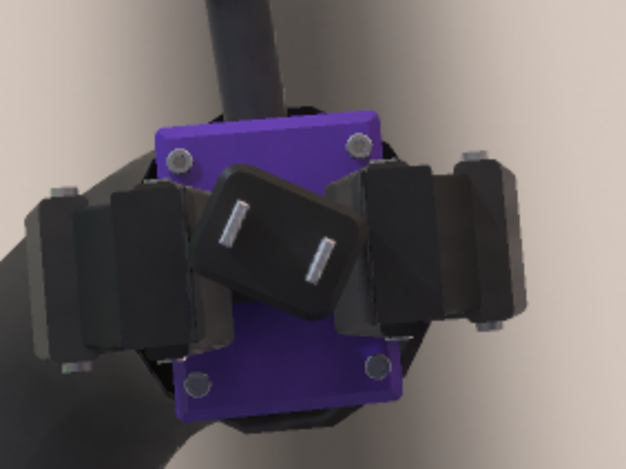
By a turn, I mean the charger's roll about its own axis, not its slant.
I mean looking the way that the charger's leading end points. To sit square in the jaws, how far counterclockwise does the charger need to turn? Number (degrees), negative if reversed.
-29
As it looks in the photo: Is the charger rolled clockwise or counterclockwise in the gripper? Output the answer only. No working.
Clockwise
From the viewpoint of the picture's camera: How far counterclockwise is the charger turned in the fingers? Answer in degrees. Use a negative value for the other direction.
-29
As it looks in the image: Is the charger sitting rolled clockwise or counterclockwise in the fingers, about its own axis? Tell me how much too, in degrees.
Clockwise, 29 degrees
